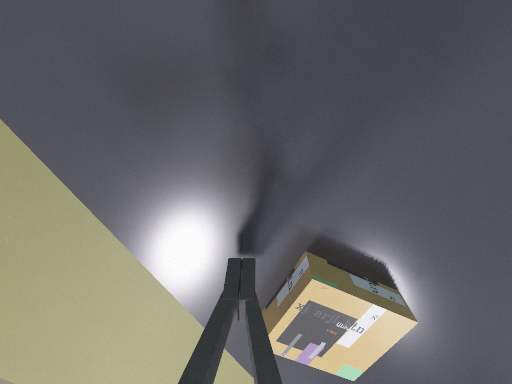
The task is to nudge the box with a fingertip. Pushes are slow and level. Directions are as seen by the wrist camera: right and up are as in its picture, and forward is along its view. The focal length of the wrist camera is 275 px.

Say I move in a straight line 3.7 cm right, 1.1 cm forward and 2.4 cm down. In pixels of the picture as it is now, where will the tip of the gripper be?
[300, 301]

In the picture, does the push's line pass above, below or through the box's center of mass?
Through it

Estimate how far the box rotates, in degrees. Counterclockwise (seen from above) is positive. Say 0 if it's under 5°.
0
